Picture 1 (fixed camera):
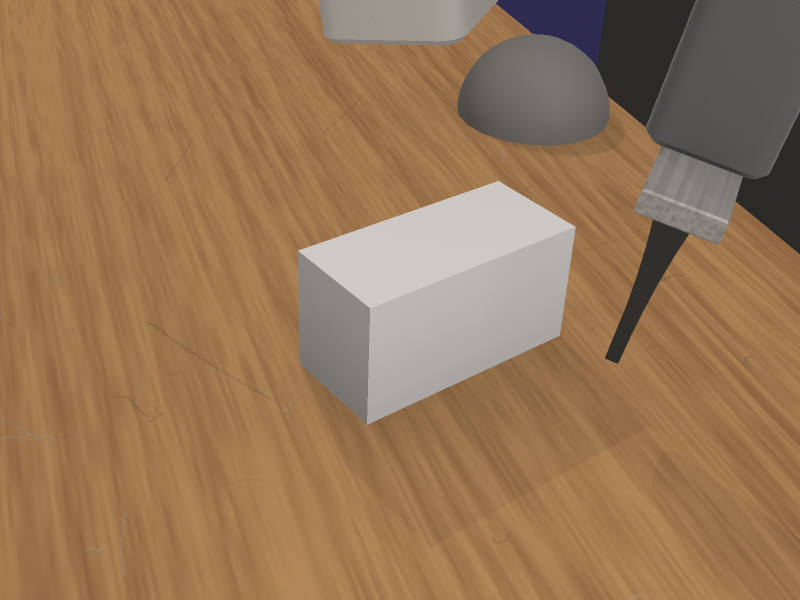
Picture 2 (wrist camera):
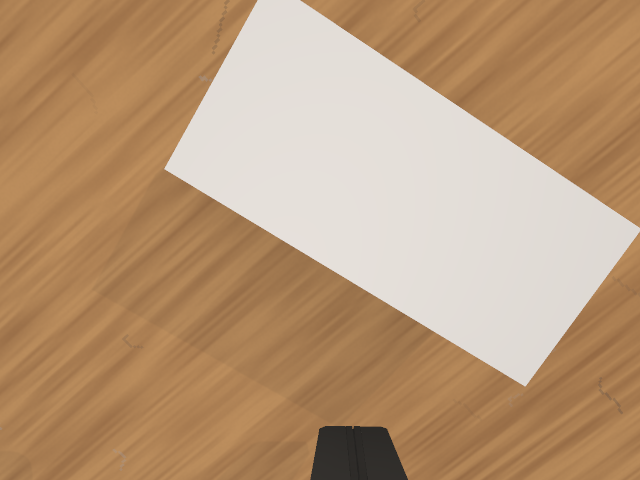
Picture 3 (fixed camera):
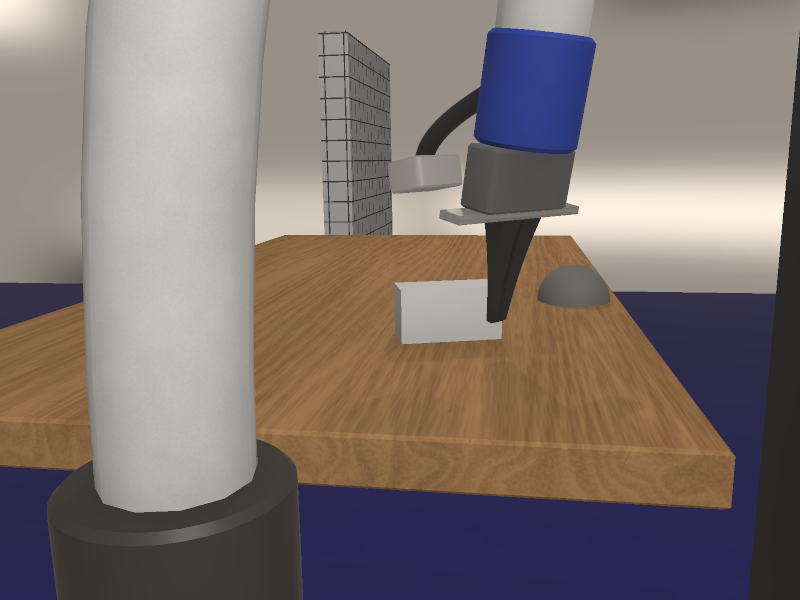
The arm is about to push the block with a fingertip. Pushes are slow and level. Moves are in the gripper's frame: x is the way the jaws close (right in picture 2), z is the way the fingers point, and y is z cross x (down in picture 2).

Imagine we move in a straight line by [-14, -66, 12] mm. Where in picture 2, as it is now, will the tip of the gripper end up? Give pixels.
[294, 152]

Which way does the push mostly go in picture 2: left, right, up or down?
up

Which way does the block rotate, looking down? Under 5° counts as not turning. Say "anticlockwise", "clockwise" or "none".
clockwise

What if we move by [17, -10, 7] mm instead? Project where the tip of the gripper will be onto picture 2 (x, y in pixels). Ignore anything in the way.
[418, 376]

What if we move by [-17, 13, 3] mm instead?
[283, 460]

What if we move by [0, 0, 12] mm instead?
[348, 395]
